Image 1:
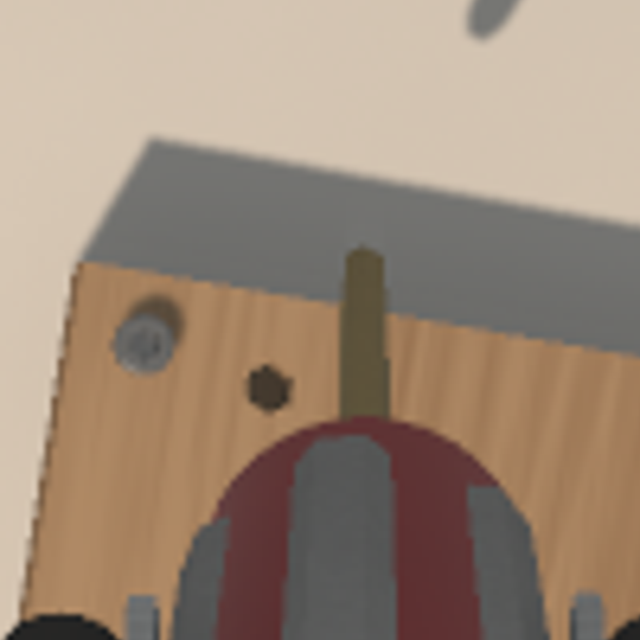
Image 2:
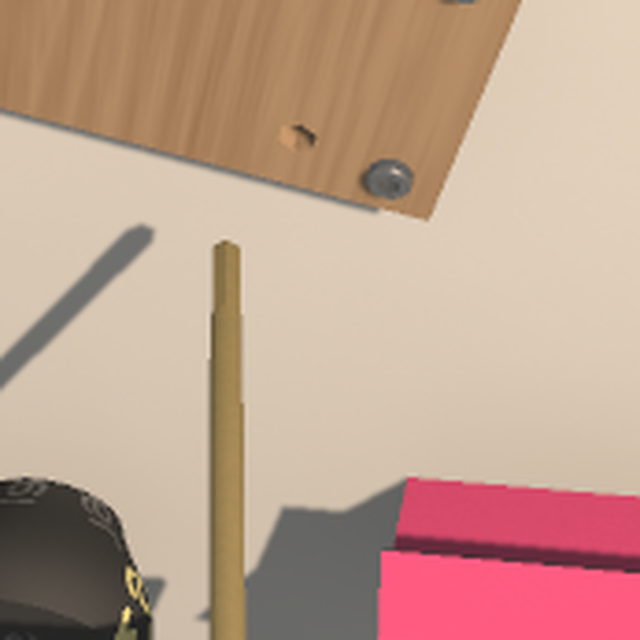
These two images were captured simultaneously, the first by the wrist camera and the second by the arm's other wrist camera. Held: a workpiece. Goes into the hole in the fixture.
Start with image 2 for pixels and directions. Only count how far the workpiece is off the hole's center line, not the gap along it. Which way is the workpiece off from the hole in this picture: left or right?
left
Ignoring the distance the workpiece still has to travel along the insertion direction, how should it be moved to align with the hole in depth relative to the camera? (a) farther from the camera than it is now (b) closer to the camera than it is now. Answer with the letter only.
b
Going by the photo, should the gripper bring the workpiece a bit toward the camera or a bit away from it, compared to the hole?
A bit toward the camera, 9.4 mm.
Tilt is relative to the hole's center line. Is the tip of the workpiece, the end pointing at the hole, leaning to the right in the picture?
No
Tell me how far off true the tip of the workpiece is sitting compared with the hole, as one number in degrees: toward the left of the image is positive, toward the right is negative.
8°
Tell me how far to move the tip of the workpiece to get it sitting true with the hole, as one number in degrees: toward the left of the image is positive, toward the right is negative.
-8°
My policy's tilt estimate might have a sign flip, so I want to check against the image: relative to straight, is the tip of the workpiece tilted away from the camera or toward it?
The tip is tilted away from the camera.
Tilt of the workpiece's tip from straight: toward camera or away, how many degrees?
Away, 17°
